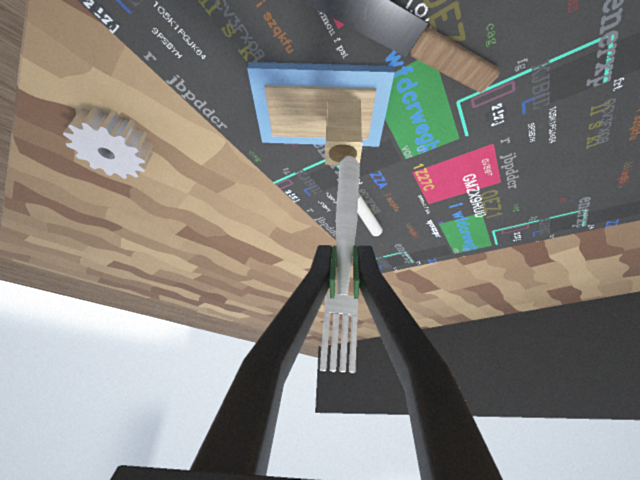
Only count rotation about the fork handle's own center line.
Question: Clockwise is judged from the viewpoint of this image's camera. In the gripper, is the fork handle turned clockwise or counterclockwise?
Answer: clockwise

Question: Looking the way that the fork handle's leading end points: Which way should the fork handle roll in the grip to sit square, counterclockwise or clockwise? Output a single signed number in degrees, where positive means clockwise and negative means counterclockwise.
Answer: -26.6
